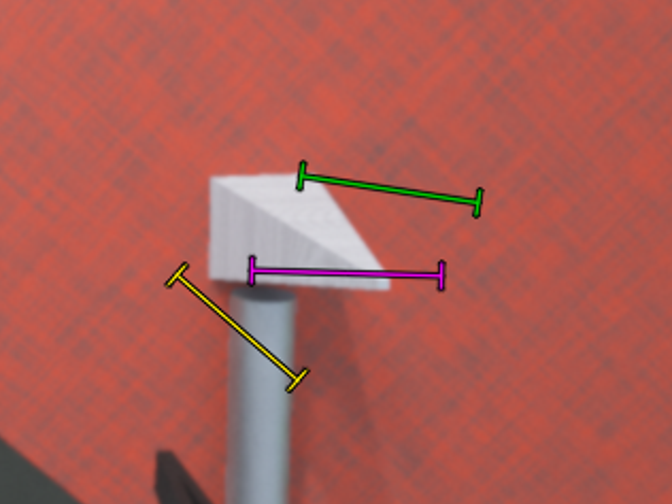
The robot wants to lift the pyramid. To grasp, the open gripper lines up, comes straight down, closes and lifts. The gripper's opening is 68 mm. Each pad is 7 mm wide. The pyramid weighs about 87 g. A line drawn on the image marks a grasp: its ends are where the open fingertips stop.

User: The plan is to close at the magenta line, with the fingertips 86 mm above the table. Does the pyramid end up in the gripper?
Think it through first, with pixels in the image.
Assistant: Open fingertips: [251, 270] and [441, 275]
Way in: clear.
The fingers overlap it by 24 mm from their tips.
Width at the pads: 13 mm
Once gripped, the pads press on it about 10° from head-on.
Weight: about 87 g
Center of mass: [284, 237], 2 mm horizontally from the middle of where it's gripped
The pads can hold that.
Answer: Yes.
